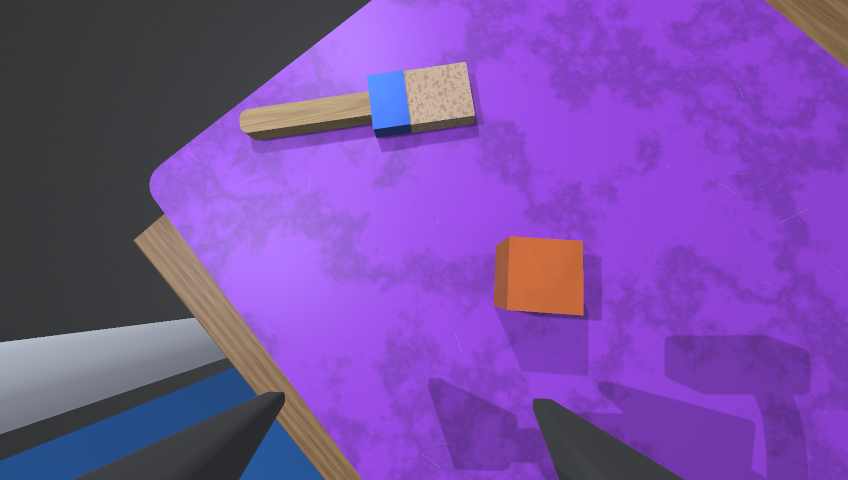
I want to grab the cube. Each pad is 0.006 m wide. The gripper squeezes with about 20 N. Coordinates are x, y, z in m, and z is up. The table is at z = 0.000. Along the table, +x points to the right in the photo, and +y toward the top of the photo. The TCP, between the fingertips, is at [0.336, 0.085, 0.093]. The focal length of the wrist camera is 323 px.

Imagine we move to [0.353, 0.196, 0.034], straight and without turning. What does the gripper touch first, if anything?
Nothing
